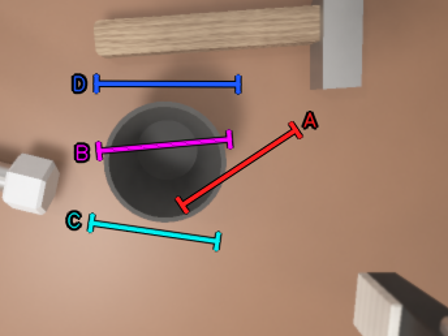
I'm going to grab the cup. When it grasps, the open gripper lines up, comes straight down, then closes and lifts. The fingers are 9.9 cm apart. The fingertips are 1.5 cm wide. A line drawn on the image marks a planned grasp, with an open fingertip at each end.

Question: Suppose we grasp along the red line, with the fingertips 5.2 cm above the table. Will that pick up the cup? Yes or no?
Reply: No
